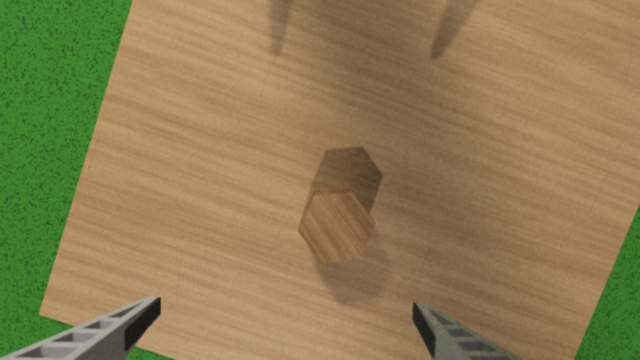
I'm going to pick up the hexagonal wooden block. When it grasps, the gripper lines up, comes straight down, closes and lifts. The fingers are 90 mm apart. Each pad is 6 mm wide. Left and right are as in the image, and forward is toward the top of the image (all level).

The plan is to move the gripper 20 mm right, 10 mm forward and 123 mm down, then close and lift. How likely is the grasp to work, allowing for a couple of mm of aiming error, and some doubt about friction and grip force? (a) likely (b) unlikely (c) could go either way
a
